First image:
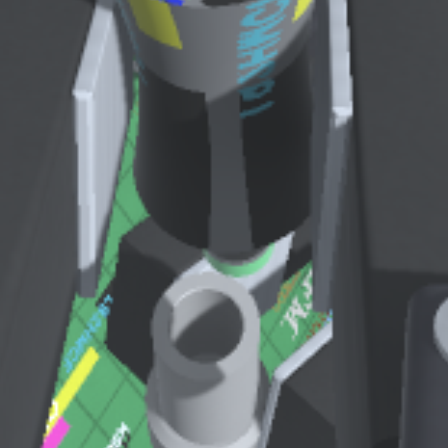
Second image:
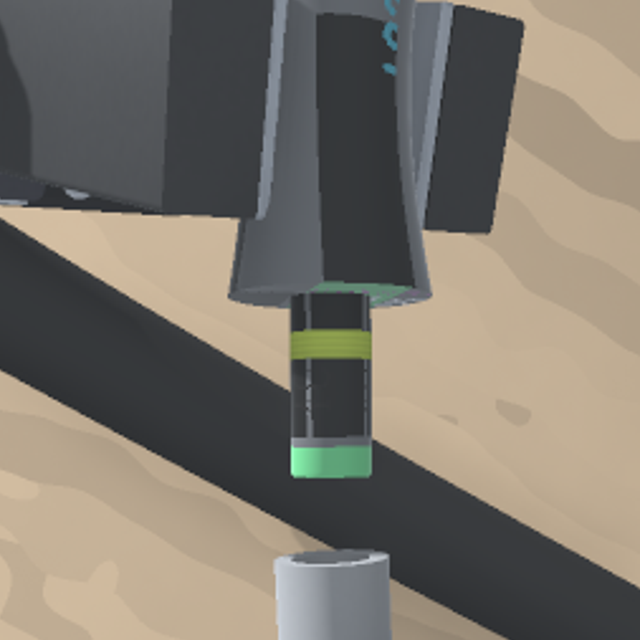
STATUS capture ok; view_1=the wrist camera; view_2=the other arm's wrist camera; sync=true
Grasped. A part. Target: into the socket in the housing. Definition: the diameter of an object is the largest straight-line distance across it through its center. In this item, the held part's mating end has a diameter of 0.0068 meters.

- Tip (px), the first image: (238, 243)
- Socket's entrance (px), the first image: (206, 324)
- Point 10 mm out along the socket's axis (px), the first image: (204, 275)
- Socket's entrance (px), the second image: (331, 557)
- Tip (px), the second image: (331, 476)
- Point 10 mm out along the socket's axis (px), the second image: (327, 447)
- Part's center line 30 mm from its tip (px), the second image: (328, 108)
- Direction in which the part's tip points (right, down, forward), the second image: [0.01, 0.99, 0.11]
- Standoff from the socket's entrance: 8 mm
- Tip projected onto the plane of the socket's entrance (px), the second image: (335, 566)
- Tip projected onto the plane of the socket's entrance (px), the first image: (238, 282)
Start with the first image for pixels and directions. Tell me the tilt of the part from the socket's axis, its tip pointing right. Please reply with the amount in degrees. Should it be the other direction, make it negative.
2
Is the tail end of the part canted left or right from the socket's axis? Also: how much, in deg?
Left, 2 degrees
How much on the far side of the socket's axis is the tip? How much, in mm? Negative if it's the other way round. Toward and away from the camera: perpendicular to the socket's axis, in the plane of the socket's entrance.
4
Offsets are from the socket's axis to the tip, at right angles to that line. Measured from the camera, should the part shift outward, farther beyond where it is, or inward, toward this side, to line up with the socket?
Inward
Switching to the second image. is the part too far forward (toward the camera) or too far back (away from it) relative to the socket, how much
too far forward, 5 mm
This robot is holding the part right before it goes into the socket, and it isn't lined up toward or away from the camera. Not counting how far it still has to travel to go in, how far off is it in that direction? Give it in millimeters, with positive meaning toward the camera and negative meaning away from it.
+5 mm
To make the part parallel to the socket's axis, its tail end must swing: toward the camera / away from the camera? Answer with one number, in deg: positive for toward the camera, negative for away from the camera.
1
